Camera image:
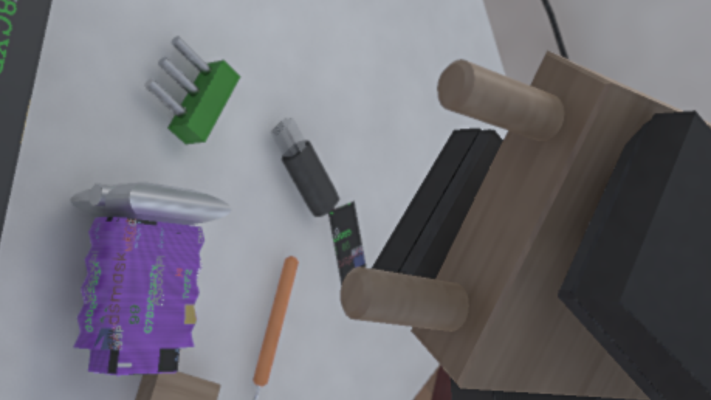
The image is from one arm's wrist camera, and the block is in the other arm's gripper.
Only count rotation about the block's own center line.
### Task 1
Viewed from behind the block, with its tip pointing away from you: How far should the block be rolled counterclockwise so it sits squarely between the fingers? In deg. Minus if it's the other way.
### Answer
-27

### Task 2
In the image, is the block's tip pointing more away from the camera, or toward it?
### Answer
Toward
